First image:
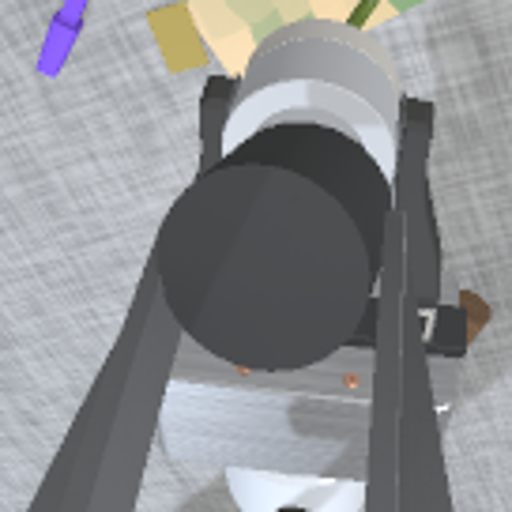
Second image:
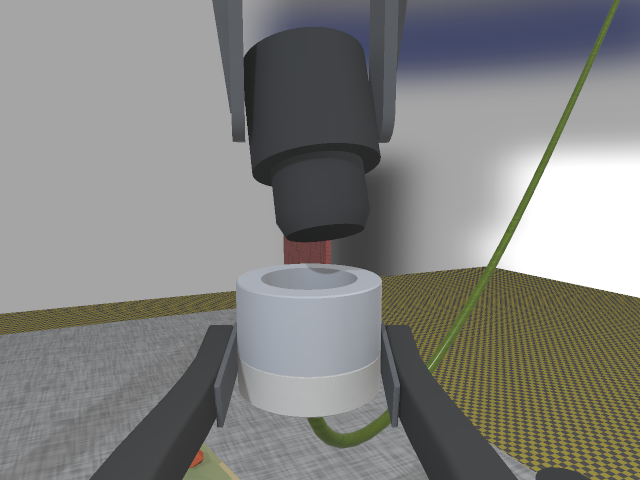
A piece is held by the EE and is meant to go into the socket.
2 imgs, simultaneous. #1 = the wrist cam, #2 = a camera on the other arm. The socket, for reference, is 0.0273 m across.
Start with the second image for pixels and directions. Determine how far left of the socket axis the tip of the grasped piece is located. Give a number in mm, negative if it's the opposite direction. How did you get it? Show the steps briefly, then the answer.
Tip at [325, 233], socket at [309, 277]
Gap along the axis ≈ 12.4 mm
Pushed straight in, it lands at [325, 276]
Its miss has a component of 16.1 px right
Scale that way ≈ 3.51 px/mm
Offset = 16.1 / 3.51 = 4.6 mm
Answer: -4.6

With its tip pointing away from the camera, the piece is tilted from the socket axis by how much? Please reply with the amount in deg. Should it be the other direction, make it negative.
-20

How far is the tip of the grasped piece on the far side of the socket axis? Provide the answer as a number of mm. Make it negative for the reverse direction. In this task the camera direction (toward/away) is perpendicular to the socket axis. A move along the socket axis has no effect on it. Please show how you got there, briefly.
The second image: tip at [325, 233], socket at [309, 277]
The first image: tip at [321, 186], socket at [307, 156]
Let g be the gap along the axis, d the offset away from the second image's camera, and s the offset to the right in the second image
s ≈ 4.6 mm
In the second image it looks 12.4 mm out along the axis: 0.97 g + 0.23 d = 12.4
In the first image it looks 5.7 mm out along the axis: 0.58 g - 0.81 d - 0.09 s = 5.7
Solving: g = 12.5 mm, d = 1.4 mm
Answer: 1.4
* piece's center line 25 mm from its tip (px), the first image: [296, 221]
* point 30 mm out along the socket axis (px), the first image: [290, 238]
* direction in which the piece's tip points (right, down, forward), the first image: [0.07, -0.29, 0.95]
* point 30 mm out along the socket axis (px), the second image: [308, 171]
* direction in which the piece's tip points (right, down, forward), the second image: [0.12, 0.97, -0.20]
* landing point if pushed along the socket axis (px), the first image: [327, 154]

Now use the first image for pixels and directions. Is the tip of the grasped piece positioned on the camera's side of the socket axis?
yes
